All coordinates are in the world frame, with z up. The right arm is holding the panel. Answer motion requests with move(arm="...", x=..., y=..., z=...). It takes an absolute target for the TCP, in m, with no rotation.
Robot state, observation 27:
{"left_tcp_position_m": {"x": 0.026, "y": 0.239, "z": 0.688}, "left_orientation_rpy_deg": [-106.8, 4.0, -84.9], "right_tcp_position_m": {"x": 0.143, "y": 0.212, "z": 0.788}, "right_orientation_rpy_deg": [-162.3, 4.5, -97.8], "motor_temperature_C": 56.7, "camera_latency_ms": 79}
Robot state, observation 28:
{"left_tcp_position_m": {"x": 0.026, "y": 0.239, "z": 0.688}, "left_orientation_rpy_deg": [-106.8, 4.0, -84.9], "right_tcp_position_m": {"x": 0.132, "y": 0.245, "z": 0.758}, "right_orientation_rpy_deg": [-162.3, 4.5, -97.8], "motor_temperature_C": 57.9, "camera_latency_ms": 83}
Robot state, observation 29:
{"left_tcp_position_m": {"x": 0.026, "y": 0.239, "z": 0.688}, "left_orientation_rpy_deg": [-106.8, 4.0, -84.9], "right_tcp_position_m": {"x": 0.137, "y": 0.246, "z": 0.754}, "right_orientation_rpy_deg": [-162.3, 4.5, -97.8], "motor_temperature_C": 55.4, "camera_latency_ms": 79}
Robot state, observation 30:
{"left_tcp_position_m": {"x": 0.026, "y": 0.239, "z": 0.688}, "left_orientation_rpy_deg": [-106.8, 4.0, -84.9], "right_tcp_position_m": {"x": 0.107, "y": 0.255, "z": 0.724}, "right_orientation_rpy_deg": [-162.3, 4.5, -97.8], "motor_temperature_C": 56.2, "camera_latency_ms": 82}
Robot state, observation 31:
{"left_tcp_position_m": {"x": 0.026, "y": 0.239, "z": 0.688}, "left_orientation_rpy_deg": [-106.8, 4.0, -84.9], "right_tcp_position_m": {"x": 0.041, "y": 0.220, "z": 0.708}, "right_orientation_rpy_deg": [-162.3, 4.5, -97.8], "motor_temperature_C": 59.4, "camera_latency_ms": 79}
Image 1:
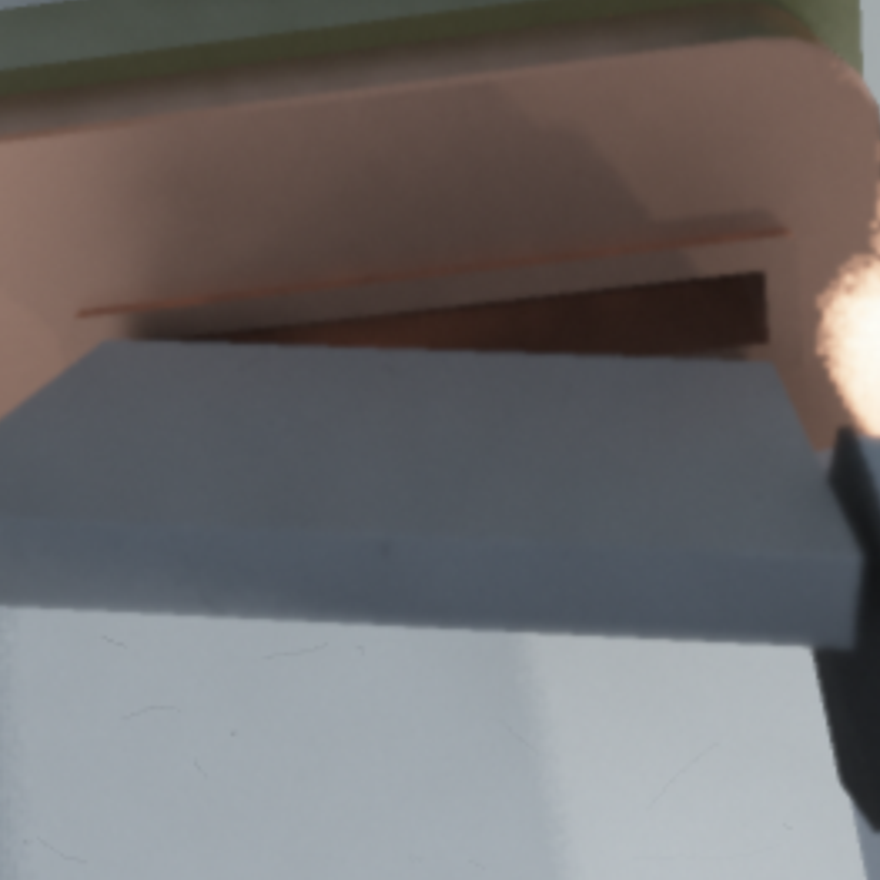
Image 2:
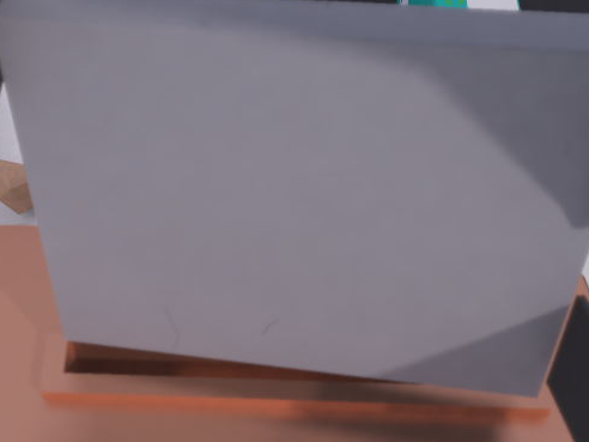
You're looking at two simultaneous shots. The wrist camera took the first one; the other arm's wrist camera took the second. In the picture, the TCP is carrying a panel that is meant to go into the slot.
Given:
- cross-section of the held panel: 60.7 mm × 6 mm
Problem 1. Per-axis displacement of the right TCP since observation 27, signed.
{"x": -0.102, "y": 0.008, "z": -0.080}
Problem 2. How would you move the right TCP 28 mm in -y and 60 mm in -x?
move(arm="right", x=-0.019, y=0.192, z=0.708)
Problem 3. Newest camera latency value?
79 ms
